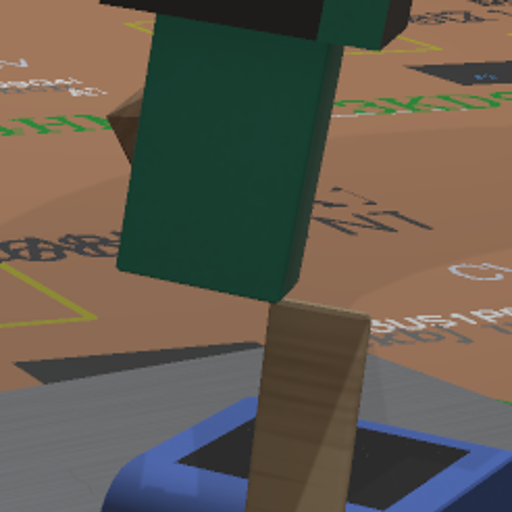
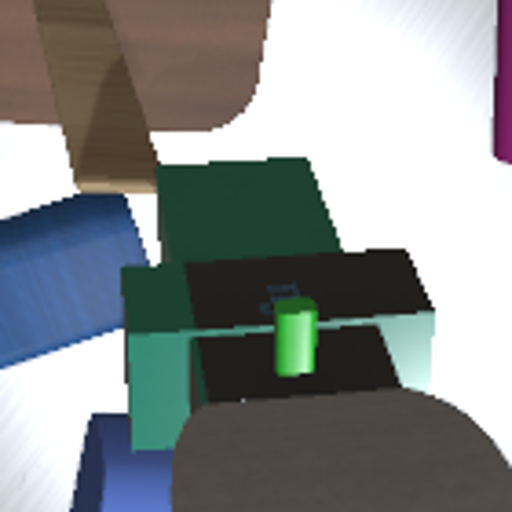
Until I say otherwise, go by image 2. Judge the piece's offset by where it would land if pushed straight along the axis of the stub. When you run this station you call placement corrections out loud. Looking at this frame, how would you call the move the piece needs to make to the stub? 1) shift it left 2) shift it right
1

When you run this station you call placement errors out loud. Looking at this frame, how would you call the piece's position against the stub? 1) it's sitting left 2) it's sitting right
2

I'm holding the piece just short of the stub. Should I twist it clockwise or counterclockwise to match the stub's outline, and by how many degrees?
Clockwise, 9 degrees.

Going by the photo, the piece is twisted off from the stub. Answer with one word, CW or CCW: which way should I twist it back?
CW

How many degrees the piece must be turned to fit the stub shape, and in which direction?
9° clockwise

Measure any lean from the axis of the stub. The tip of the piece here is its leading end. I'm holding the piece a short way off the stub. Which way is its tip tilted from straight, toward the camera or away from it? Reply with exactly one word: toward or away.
away

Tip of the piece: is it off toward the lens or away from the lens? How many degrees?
Away from the lens, 3°

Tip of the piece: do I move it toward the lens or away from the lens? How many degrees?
Toward the lens, 3°

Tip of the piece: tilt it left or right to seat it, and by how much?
Left by 4°

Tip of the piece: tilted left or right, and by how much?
Right by 4°

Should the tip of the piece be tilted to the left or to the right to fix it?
The tip should be tilted to the left.

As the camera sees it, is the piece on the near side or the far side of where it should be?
the far side
